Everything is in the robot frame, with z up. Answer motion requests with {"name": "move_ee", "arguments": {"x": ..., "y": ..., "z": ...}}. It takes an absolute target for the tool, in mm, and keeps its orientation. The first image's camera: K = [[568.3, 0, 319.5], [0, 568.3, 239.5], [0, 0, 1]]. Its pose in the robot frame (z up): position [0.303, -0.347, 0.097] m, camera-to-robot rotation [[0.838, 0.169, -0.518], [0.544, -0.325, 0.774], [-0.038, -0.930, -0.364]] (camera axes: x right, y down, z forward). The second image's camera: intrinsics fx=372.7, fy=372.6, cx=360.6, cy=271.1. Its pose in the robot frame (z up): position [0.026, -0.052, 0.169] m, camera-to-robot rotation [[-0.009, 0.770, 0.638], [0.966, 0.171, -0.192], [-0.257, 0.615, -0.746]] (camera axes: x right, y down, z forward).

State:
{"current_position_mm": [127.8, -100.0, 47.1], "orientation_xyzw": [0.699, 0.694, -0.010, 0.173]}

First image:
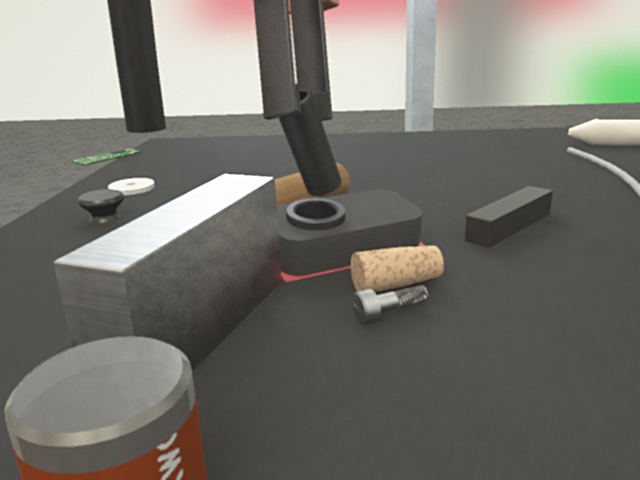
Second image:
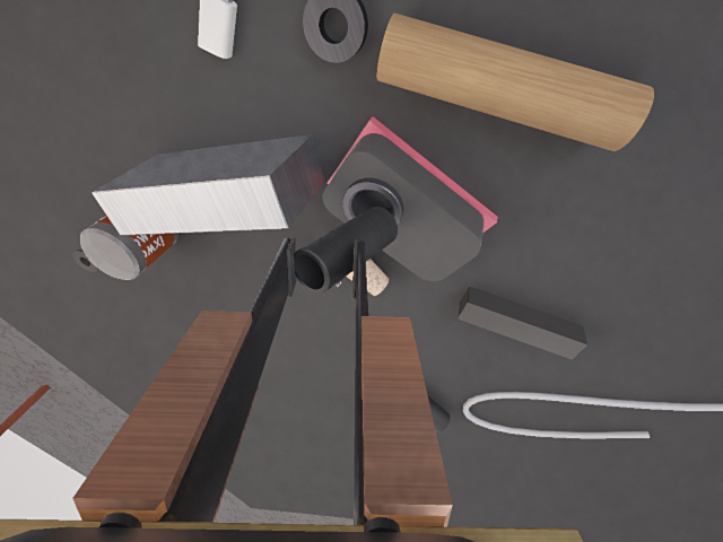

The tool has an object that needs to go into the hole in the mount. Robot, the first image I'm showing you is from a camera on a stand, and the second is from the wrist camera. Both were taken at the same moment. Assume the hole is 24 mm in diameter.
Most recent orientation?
[0.699, 0.694, -0.010, 0.173]
